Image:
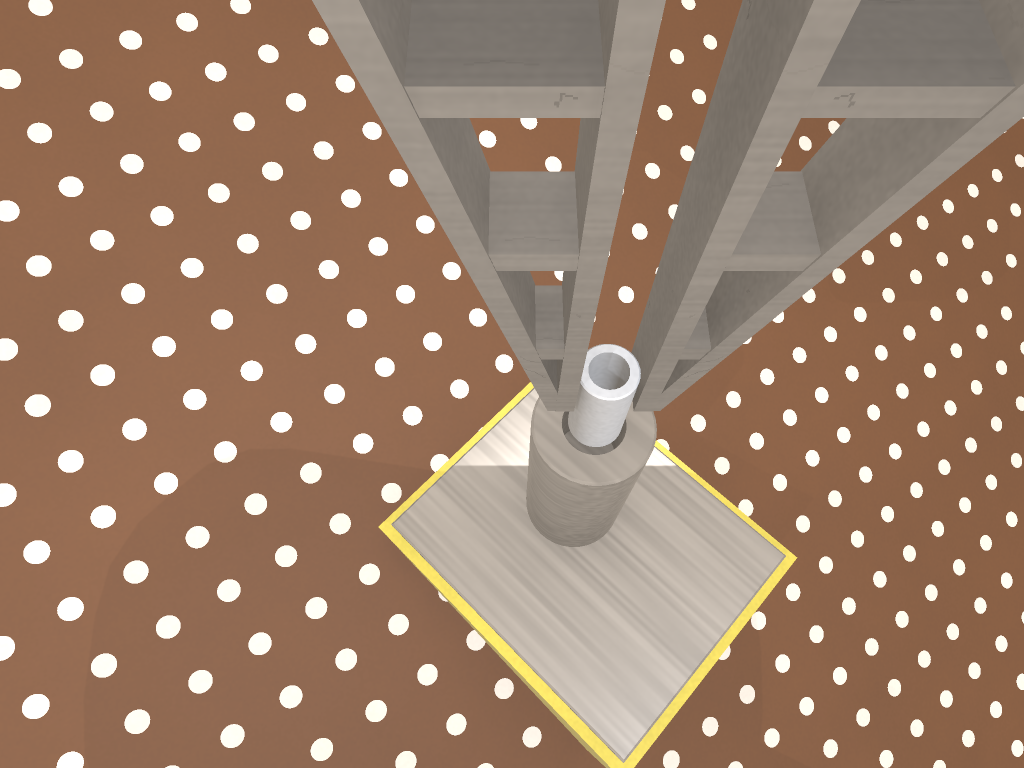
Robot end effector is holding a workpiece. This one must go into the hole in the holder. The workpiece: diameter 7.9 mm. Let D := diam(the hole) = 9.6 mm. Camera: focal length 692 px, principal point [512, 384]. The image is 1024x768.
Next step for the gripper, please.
It's lined up and straight, so slide it straight in.
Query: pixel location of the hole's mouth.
[594, 424]
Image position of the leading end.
[594, 421]
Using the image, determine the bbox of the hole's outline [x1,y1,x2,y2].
[561, 394, 626, 454]
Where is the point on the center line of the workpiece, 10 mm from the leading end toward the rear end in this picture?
[602, 393]
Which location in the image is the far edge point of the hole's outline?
[602, 396]
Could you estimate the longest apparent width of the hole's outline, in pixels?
65
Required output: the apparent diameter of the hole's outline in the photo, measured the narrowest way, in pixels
59
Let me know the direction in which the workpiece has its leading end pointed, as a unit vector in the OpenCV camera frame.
[0.00, 0.42, 0.91]
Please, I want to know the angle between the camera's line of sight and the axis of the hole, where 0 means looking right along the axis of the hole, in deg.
23
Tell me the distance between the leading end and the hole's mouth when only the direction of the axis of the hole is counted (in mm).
1.0
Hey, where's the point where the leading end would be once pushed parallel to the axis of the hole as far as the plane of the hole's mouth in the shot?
[594, 424]
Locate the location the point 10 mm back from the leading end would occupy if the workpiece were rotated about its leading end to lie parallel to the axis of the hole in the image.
[602, 393]
